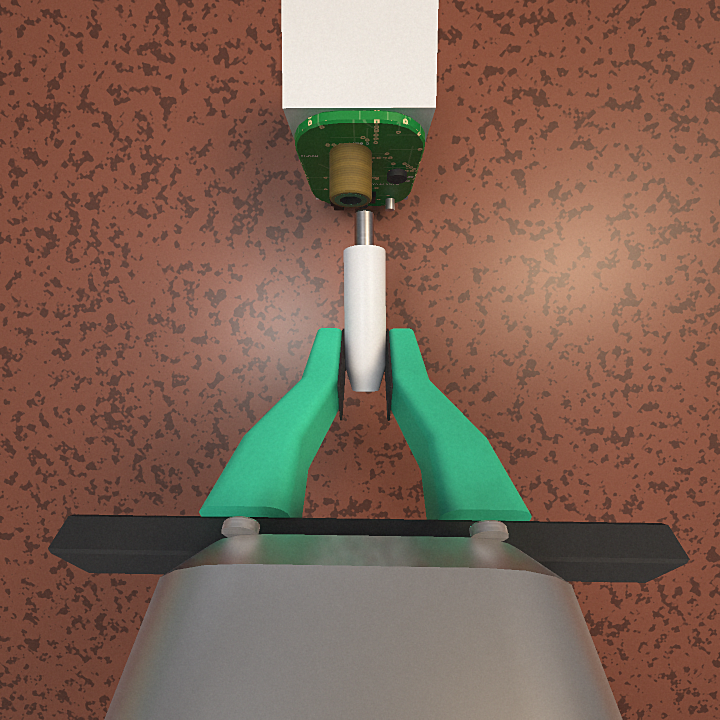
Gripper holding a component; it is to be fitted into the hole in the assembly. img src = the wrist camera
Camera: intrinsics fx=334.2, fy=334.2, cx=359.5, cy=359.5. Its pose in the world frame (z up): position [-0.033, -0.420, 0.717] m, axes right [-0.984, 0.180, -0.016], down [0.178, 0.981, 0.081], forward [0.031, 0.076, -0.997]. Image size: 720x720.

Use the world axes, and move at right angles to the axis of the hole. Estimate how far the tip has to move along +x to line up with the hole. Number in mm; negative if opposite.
3.6

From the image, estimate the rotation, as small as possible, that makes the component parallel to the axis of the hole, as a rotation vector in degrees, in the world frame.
[-4, 1, -1]

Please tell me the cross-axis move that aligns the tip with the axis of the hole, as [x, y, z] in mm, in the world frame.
[3.6, -0.7, 1.1]

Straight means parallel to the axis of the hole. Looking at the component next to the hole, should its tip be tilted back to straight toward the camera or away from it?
Its tip should be tilted back toward the camera.

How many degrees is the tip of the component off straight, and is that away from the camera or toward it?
4°, away from the camera

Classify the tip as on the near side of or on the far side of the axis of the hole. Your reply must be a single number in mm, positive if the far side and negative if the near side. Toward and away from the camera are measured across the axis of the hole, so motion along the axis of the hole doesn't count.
1.0

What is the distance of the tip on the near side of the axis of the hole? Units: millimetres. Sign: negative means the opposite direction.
-1.0
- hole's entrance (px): [350, 200]
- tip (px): [364, 211]
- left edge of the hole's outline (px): [339, 200]
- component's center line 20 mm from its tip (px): [364, 283]
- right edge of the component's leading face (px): [370, 211]
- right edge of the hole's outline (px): [361, 200]
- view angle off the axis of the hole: 69 degrees
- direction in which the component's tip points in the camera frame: [-0.01, -1.00, -0.02]
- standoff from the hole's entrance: 2.7 mm
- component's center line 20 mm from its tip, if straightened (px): [363, 284]
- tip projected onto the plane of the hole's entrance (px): [364, 202]
